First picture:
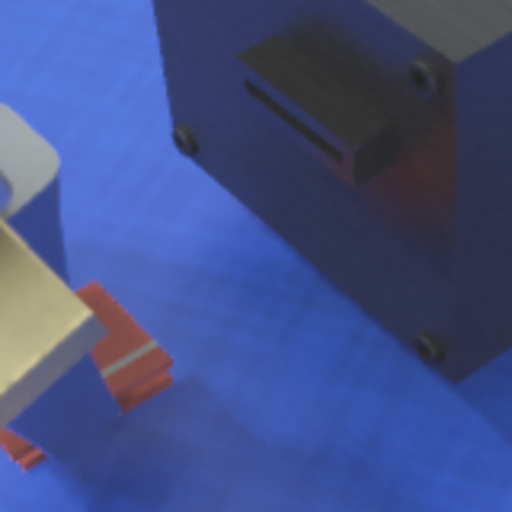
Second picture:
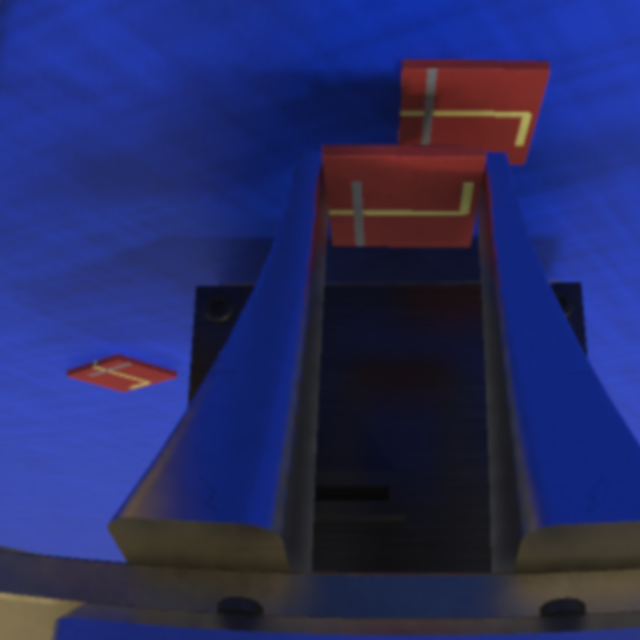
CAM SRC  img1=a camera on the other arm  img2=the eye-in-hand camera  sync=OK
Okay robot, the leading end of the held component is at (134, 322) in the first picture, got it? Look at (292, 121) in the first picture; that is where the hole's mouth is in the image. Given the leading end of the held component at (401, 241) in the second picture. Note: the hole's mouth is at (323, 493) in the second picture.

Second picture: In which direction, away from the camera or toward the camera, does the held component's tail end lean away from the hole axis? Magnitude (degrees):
away, 0.1°
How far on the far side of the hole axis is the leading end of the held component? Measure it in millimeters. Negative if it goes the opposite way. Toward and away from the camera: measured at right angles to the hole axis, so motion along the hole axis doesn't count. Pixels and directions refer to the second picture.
37.4
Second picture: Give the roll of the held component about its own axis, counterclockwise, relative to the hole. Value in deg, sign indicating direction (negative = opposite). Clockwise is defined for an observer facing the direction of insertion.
-0.8
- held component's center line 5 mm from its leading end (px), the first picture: (110, 336)
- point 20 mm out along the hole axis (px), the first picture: (189, 179)
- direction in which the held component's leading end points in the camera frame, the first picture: [0.79, -0.49, 0.36]
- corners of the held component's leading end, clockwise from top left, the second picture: (333, 235), (469, 236), (469, 247), (332, 246)
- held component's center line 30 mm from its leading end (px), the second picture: (404, 157)
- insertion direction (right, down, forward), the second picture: [0.01, 0.48, 0.88]
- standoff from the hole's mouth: 26.7 mm
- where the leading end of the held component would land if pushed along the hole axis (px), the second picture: (401, 295)
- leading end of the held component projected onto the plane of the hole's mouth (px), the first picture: (255, 249)
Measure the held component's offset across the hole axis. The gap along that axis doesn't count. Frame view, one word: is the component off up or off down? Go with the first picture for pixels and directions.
down
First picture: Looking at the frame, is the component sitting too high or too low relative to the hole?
Too low
